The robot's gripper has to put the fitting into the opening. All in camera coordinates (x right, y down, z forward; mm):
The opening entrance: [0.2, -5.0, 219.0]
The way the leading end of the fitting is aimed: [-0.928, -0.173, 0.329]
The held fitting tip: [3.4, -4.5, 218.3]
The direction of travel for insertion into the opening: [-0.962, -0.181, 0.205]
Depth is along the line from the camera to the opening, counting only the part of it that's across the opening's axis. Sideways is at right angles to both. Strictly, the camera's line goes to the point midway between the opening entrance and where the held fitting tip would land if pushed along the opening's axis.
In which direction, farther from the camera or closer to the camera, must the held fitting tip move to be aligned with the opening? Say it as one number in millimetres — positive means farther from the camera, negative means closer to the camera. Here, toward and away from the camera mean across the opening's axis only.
0.0
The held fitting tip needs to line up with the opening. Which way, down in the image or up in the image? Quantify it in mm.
down, 0.1 mm
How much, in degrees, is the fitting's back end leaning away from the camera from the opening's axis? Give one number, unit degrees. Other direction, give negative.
-7
